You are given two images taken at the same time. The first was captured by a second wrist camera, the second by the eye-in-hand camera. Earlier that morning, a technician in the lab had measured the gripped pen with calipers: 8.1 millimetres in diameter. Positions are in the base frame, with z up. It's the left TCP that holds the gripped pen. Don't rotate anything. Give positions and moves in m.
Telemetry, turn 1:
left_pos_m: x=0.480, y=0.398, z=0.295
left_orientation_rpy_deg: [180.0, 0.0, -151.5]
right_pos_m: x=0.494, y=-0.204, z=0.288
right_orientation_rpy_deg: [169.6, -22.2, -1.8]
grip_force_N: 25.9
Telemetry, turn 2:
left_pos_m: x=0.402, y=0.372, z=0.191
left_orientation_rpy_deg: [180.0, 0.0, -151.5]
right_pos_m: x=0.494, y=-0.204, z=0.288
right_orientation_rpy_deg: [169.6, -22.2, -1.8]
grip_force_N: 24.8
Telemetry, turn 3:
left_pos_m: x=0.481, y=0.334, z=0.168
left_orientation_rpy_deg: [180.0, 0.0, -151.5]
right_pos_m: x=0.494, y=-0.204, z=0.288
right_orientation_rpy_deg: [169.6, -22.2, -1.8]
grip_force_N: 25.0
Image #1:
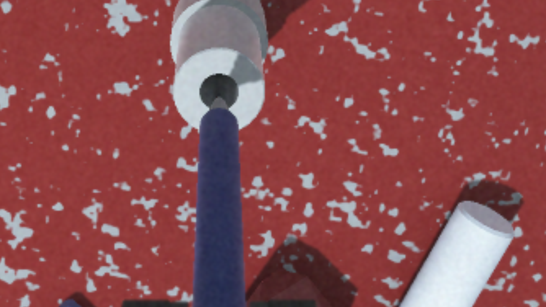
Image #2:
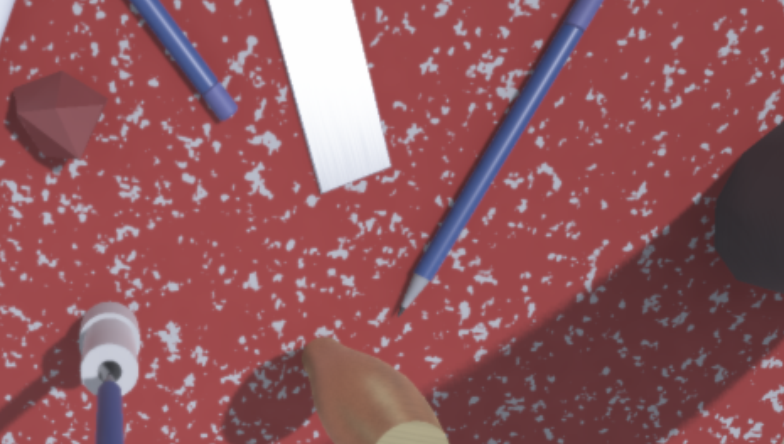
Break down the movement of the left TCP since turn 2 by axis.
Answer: x=0.079, y=-0.038, z=-0.023
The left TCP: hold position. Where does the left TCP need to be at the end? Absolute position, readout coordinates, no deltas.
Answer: x=0.481, y=0.334, z=0.168
